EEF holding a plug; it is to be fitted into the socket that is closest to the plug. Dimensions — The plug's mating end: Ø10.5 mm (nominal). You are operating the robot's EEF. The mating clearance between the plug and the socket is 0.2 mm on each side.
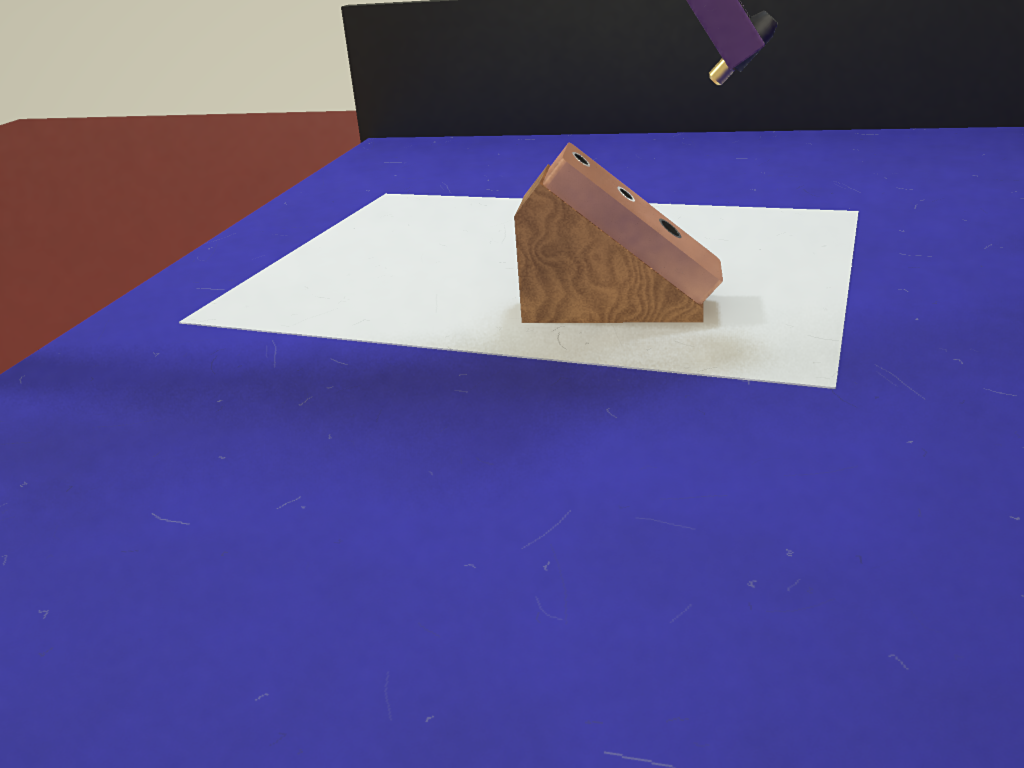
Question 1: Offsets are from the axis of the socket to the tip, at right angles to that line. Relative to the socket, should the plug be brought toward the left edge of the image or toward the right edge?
It should be brought toward the right edge.

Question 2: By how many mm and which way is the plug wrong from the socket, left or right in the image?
2.9 mm left

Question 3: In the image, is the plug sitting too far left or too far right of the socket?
Left

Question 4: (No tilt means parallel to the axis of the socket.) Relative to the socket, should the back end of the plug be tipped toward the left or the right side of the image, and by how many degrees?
Toward the left side, 2.8 degrees

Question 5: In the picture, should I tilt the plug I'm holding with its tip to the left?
No
